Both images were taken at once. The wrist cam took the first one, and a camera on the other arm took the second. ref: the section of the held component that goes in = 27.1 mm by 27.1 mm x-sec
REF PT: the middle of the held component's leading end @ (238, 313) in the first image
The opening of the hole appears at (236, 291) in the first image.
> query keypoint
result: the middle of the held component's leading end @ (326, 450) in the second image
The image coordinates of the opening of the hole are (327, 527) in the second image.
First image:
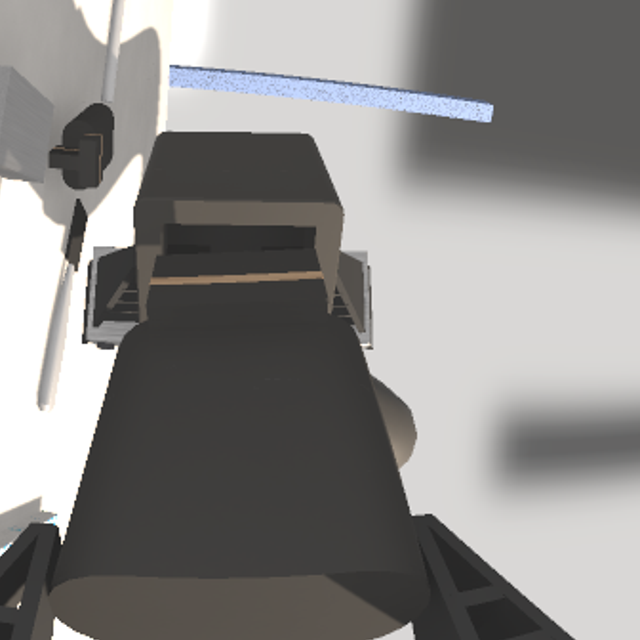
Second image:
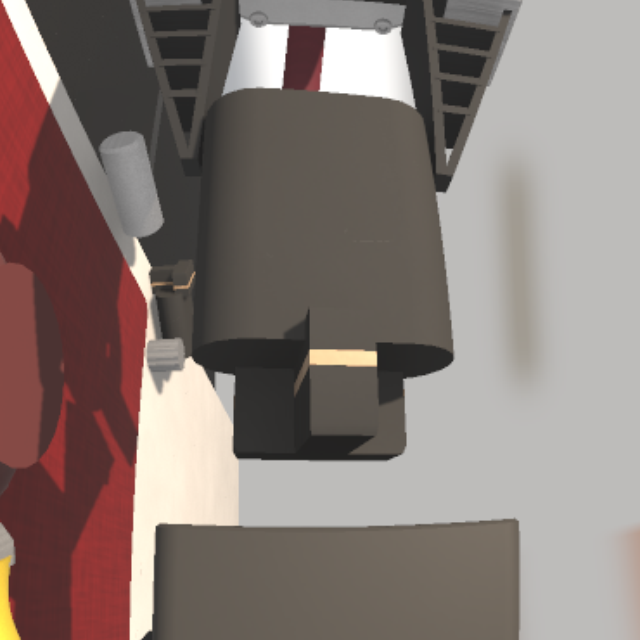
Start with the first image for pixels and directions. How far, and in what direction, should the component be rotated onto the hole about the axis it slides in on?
4 degrees clockwise
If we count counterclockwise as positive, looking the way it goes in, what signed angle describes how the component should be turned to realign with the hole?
-4°
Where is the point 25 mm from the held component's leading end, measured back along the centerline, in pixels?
(239, 409)
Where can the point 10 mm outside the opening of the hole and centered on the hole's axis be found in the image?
(236, 320)
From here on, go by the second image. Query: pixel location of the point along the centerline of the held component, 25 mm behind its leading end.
(323, 291)
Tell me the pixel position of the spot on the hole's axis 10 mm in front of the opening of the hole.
(327, 456)
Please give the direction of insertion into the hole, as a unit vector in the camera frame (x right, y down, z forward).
[-0.02, 0.94, -0.34]
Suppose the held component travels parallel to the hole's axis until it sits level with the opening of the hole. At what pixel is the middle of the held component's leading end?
(326, 527)
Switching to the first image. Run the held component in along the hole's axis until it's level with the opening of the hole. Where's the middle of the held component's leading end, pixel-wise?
(237, 280)
